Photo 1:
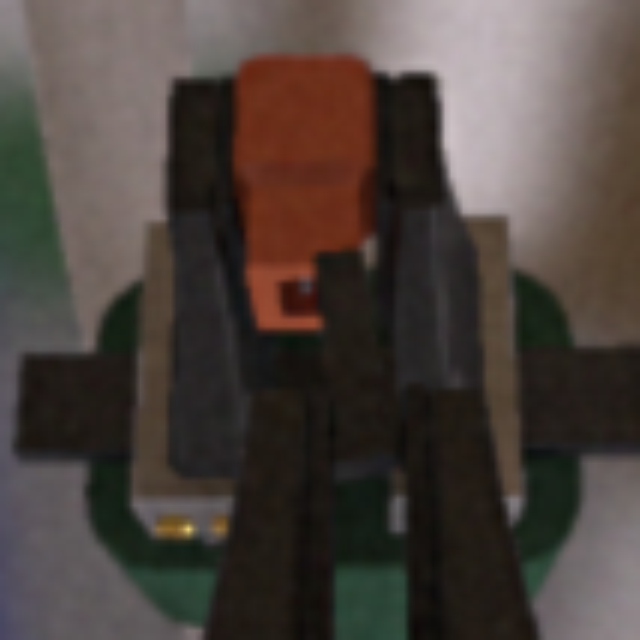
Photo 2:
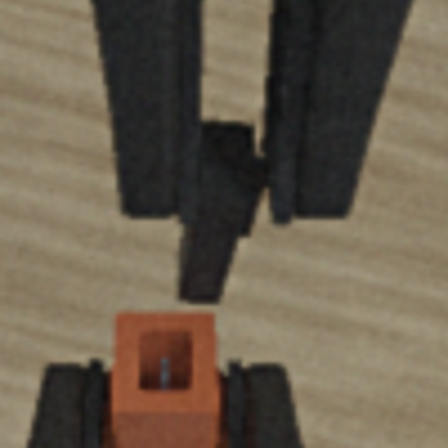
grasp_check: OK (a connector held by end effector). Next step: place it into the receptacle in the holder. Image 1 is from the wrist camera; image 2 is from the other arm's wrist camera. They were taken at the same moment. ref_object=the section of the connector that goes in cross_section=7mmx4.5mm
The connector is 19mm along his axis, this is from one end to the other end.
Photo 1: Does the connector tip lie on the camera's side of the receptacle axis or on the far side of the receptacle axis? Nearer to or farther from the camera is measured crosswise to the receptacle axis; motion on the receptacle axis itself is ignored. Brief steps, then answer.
Photo 1: leading end at (338, 263), receptacle at (306, 298)
Photo 2: leading end at (198, 277), receptacle at (165, 359)
Let g be the gap along the axis, d the offset away from photo 1's camera, and s the offset to the right in photo 1
s ≈ 3.0 mm
In photo 1 it looks -3.2 mm out along the axis: 0.89 g + 0.46 d - 0.01 s = -3.2
In photo 2 it looks 8.6 mm out along the axis: 0.62 g - 0.79 d - 0.04 s = 8.6
Solving: g = 1.5 mm, d = -9.8 mm
So: Camera's side
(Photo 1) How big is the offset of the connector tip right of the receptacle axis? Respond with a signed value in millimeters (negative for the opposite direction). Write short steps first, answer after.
Leading end at (338, 263), receptacle at (306, 298)
Gap along the axis ≈ 1.5 mm
Pushed straight in, it lands at (338, 248)
Its miss has a component of 32.1 px right
Scale that way ≈ 10.8 px/mm
Offset = 32.1 / 10.8 = 3.0 mm
So: 3.0
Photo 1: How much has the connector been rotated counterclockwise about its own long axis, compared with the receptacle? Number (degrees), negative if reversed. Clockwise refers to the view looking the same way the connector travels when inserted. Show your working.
Across its leading end, its midline runs from (313, 266) to (363, 260)
Matched to the receptacle, that would run from (313, 266) to (363, 260)
So it's rolled about 0°
So: 0
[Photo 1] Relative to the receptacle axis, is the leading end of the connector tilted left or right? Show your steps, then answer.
Leading end at (338, 263)
10 mm back along its center line: (351, 371)
If it were straight, that would be at (338, 366)
The difference has a component of 13.7 px right
At about 11.58 px/mm, that's 13.7 / 11.58 = 1.2 mm
Its tail end leans asin(1.2 / 10) = 7° that way, so its leading end points left
So: Left
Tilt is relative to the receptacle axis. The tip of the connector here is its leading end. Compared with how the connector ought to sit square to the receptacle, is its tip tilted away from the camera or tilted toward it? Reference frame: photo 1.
Toward it
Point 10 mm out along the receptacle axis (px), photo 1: (305, 394)
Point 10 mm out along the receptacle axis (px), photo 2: (165, 291)
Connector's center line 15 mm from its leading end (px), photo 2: (222, 183)
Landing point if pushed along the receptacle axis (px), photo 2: (197, 287)
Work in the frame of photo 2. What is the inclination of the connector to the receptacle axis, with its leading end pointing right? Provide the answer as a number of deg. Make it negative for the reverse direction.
-7
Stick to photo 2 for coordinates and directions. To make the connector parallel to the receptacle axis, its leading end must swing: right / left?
Right
